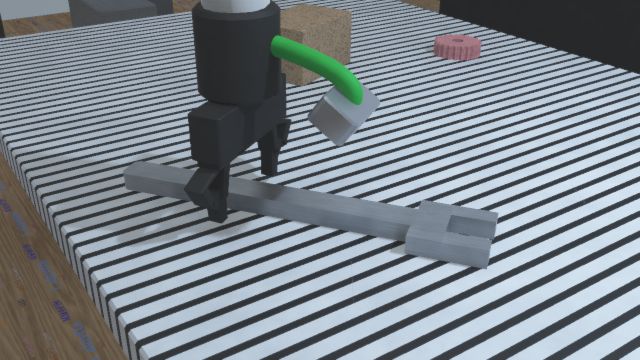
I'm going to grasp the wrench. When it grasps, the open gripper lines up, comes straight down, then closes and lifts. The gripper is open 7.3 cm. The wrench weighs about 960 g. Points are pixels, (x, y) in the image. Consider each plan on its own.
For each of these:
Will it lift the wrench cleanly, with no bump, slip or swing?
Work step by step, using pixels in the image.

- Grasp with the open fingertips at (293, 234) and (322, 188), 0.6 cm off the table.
Way in: clear.
The fingers overlap it by 0.9 cm from their tips.
Width at the pads: 2.4 cm
Once gripped, the pads press on it head-on.
Weight: about 960 g
Center of mass: (313, 207), 0.3 cm horizontally from the middle of where it's gripped
The pads can hold that.
Answer: Yes.

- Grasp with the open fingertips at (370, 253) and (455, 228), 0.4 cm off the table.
Way in: a finger hits the wrench at (471, 216).
Answer: No.

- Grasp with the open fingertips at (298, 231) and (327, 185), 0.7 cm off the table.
Way in: clear.
The fingers overlap it by 0.7 cm from their tips.
Width at the pads: 2.4 cm
Once gripped, the pads press on it head-on.
Weight: about 960 g
Center of mass: (313, 207), 0.0 cm horizontally from the middle of where it's gripped
The pads can hold that.
Answer: Yes.

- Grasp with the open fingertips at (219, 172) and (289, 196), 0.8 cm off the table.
Way in: a finger hits the wrench at (285, 191).
Answer: No.

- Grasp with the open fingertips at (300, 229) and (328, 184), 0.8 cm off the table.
Way in: clear.
The fingers overlap it by 0.7 cm from their tips.
Width at the pads: 2.5 cm
Once gripped, the pads press on it head-on.
Weight: about 960 g
Center of mass: (313, 207), 0.1 cm horizontally from the middle of where it's gripped
The pads can hold that.
Answer: Yes.
